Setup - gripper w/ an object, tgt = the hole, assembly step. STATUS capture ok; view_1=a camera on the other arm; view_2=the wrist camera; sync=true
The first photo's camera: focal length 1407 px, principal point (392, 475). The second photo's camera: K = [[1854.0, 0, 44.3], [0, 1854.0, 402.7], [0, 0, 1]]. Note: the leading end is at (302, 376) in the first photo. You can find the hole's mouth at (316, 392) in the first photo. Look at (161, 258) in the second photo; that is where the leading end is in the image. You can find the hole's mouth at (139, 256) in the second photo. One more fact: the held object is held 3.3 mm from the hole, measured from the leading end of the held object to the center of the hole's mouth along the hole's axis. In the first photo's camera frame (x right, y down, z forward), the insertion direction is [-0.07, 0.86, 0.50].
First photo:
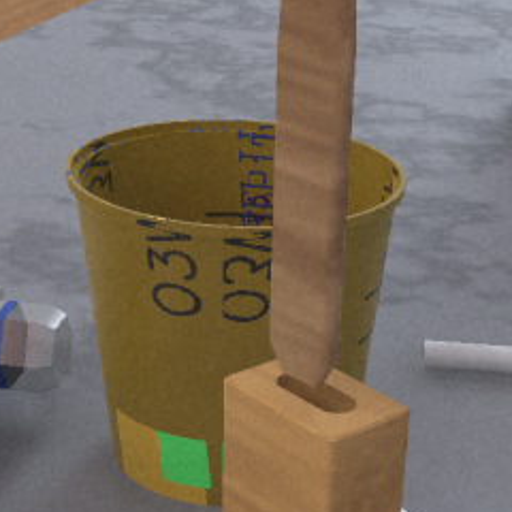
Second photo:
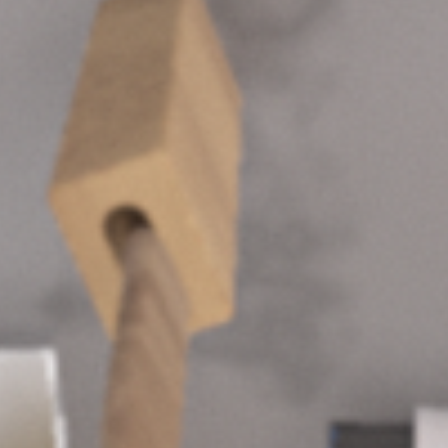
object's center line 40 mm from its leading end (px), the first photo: (315, 68)
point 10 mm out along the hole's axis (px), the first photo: (319, 323)
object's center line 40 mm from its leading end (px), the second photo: (141, 433)
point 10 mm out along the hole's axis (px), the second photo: (134, 295)
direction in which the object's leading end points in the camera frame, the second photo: [0.10, -0.47, 0.88]
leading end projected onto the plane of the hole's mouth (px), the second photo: (162, 246)
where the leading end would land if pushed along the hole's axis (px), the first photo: (301, 399)
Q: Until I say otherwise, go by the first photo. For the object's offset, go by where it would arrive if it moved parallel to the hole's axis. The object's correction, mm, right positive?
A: 1.9 mm
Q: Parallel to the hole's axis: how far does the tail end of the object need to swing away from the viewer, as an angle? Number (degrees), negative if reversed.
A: 1.3
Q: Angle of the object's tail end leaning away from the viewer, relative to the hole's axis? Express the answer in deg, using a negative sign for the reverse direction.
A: -1.3
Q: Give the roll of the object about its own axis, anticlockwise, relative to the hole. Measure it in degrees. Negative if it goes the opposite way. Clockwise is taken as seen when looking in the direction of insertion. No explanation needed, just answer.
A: 3.9
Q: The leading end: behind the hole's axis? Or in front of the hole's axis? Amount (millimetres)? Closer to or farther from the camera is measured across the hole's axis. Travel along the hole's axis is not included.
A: in front, 2.2 mm
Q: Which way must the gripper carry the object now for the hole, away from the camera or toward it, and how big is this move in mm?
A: Away from the camera, 2.2 mm.
